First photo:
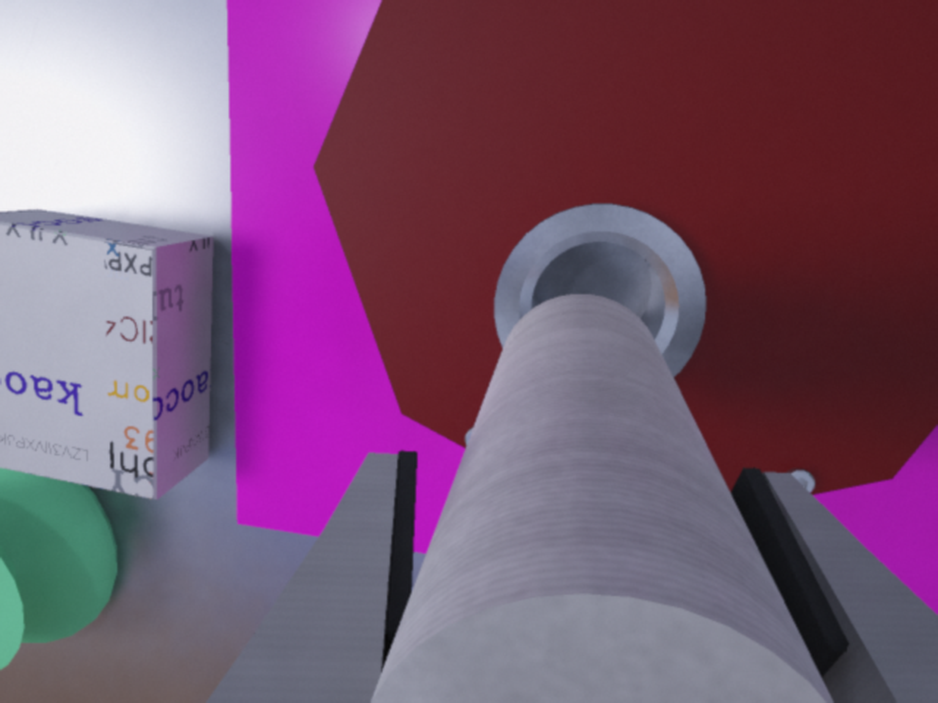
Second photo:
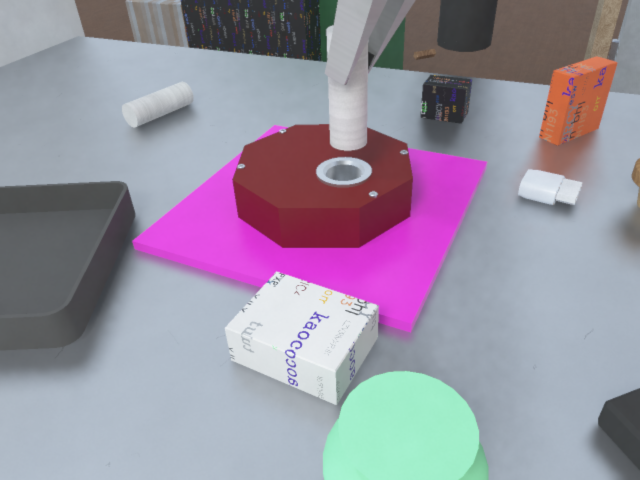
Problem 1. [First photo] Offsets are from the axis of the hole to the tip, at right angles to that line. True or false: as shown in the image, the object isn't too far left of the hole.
False

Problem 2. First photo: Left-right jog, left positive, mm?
-3 mm

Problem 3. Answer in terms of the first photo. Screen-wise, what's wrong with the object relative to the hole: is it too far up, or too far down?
It's too far down on the screen.

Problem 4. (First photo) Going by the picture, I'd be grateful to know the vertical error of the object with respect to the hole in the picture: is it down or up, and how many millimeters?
Down, 4 mm
